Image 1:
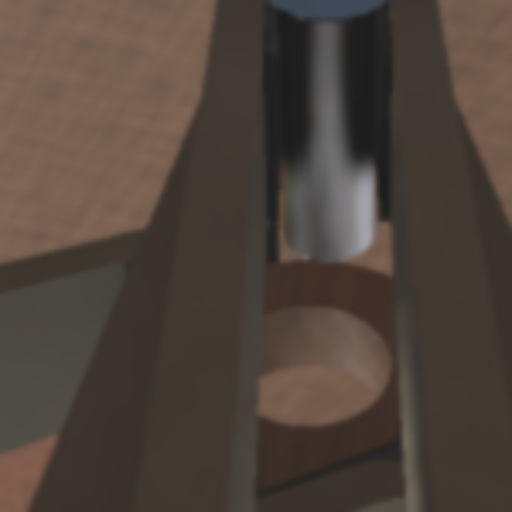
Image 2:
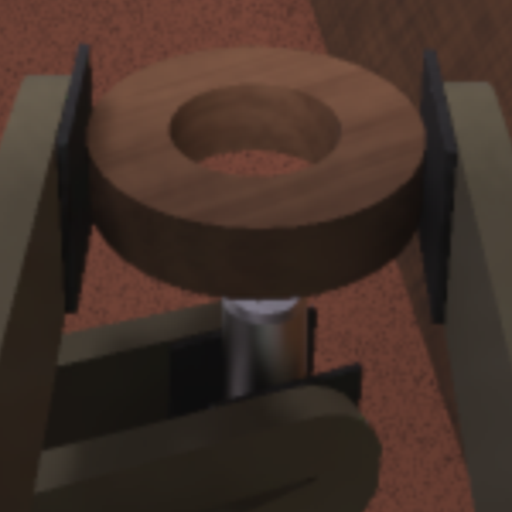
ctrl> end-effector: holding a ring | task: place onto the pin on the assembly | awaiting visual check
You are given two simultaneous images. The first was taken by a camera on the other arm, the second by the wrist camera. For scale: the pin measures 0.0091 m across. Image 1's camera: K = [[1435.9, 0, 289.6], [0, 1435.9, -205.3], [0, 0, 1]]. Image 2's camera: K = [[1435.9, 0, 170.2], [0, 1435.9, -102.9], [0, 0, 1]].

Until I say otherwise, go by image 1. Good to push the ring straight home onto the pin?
Yes. It's lined up and straight, so slide it straight on.
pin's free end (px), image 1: (327, 237)
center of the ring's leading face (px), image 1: (308, 362)
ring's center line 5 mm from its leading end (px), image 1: (308, 401)
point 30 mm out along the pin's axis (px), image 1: (328, 468)
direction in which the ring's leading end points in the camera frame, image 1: [-0.02, -0.94, -0.35]
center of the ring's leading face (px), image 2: (254, 196)
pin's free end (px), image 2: (265, 290)
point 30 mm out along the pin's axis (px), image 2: (267, 39)
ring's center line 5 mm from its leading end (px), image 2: (254, 154)
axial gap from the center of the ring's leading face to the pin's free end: 13.7 mm
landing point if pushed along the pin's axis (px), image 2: (254, 307)
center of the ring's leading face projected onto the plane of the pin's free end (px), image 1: (307, 252)
